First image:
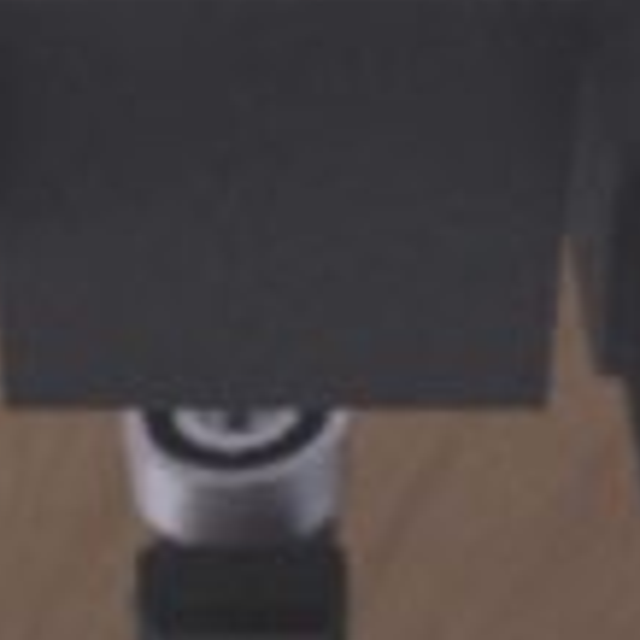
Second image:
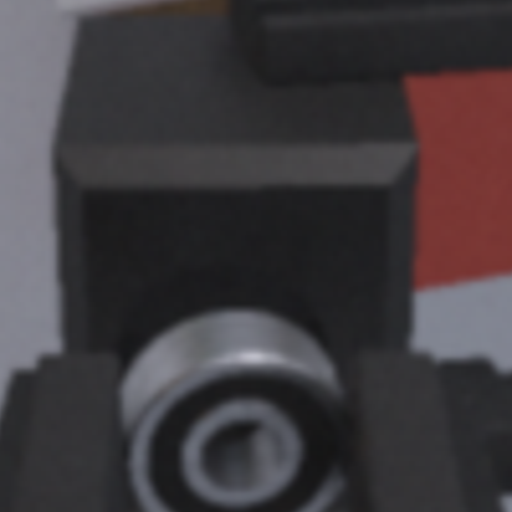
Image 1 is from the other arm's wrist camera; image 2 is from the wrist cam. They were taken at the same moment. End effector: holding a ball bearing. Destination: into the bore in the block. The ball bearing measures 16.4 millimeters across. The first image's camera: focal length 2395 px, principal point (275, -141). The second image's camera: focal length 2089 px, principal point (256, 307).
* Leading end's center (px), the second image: (228, 409)
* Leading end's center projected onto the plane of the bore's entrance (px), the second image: (228, 324)
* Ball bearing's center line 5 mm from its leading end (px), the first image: (241, 460)
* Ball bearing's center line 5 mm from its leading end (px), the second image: (238, 445)
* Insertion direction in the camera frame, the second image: [-0.01, -0.43, 0.90]
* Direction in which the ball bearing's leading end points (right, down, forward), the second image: [-0.16, -0.48, 0.86]

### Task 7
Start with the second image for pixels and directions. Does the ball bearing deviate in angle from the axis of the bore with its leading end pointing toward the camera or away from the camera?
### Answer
Toward
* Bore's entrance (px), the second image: (221, 361)

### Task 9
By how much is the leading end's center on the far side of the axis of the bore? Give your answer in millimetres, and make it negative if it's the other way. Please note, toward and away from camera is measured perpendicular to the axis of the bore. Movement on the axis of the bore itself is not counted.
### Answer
-3

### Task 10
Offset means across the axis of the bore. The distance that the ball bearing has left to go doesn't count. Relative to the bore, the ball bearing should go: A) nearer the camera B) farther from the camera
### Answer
B
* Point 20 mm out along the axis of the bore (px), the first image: (283, 453)
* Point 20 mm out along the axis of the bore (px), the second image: (220, 488)
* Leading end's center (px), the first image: (237, 406)
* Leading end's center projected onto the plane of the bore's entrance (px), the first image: (235, 265)

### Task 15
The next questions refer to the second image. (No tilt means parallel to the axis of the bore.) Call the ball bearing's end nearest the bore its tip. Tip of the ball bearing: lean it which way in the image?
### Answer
Right

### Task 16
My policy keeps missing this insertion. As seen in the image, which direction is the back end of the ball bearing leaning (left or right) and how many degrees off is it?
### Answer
Right, 9 degrees
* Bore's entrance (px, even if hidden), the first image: (283, 259)
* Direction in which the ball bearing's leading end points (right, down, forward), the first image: [-0.06, -0.89, -0.45]
